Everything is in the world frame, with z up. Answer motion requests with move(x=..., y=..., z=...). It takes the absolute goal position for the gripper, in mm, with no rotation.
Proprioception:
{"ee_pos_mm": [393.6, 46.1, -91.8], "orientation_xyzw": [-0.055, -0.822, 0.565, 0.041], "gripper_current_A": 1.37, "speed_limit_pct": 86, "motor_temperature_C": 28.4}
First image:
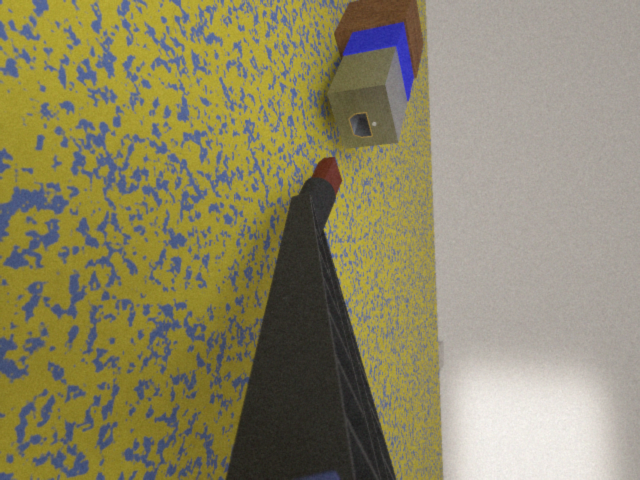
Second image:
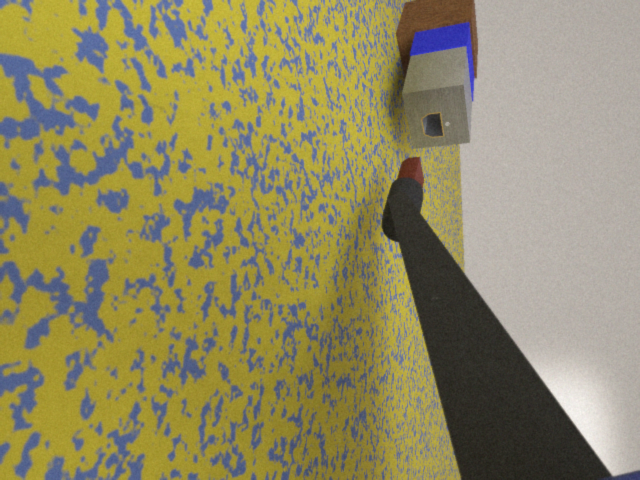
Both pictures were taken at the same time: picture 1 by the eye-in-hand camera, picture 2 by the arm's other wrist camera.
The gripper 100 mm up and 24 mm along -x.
move(x=369.6, y=46.1, z=8.2)
